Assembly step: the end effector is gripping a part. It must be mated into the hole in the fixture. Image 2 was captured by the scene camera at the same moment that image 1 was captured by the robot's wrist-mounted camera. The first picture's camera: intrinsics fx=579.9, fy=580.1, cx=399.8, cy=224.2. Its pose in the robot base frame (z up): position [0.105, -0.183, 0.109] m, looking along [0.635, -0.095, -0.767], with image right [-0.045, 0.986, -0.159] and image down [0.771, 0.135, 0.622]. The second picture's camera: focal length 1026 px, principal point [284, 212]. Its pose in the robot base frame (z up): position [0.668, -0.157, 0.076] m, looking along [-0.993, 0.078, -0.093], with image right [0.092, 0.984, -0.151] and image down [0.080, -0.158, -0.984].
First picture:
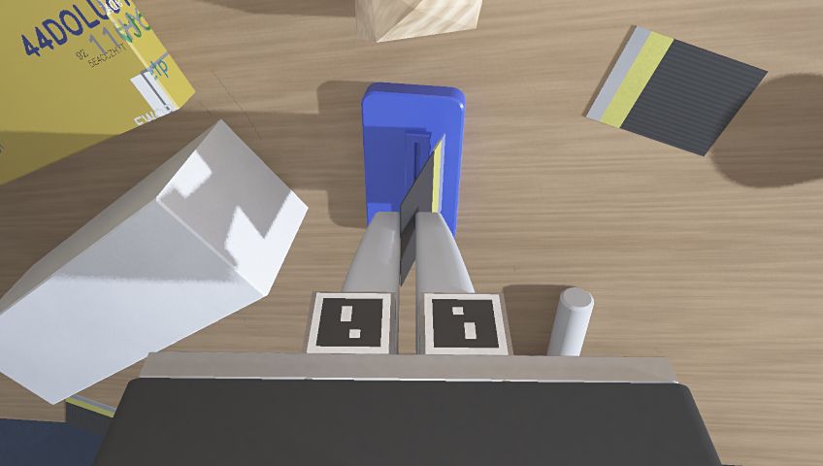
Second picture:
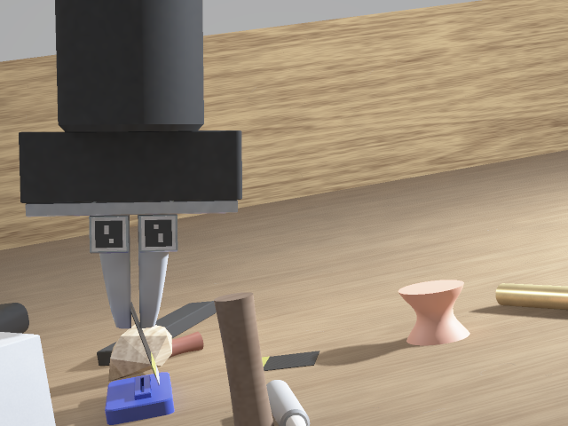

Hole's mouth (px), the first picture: [416, 183]
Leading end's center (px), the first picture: [442, 173]
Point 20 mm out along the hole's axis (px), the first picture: [406, 224]
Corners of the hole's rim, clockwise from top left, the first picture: [415, 143], [419, 144], [417, 219], [413, 219]
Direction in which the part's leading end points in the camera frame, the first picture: [0.34, -0.59, 0.73]
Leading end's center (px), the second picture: [158, 378]
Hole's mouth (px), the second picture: [142, 384]
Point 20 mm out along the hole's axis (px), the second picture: [134, 341]
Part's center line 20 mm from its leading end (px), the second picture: [143, 338]
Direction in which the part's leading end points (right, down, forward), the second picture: [0.33, 0.94, 0.12]
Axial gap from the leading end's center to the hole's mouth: 0 mm
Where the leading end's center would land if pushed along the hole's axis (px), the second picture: [158, 379]
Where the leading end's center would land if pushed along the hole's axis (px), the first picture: [442, 172]

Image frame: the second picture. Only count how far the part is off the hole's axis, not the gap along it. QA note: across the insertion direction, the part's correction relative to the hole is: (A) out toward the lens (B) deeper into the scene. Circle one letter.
A

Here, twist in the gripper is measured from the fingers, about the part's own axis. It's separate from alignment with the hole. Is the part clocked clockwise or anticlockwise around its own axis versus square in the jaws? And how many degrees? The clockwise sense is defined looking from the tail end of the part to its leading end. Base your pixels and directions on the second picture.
0°

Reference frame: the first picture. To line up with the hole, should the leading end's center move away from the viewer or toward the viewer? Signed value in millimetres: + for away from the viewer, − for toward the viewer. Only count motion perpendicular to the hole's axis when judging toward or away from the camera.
6

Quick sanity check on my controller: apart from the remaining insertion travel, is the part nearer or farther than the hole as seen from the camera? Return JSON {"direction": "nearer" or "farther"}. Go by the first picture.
{"direction": "nearer"}

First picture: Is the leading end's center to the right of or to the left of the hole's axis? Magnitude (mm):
7 mm right
